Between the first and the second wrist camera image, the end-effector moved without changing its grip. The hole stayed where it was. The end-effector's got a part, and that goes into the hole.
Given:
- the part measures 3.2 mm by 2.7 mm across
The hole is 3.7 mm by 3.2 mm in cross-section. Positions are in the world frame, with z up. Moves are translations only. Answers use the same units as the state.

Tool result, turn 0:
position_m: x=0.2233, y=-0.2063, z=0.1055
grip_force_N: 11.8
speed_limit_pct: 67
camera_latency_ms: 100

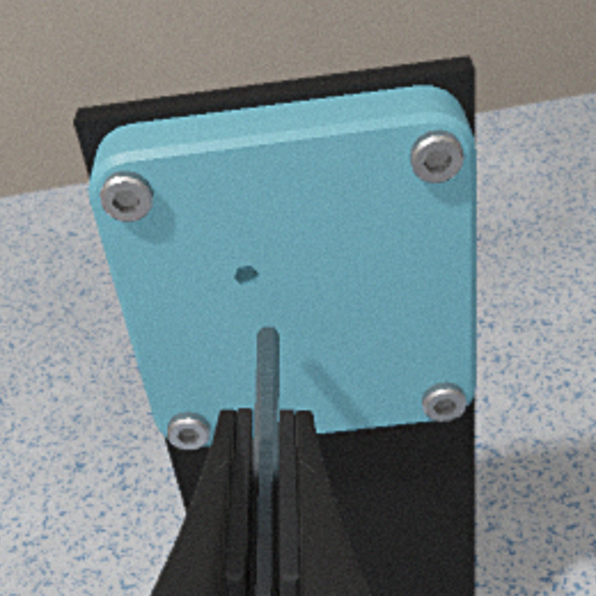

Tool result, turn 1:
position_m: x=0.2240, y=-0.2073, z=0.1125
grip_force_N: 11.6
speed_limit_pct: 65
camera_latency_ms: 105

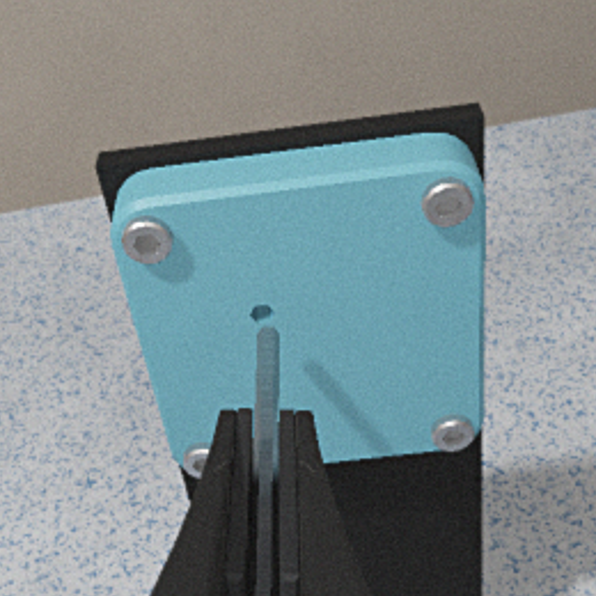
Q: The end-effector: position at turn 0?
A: x=0.2233, y=-0.2063, z=0.1055
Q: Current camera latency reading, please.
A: 105 ms
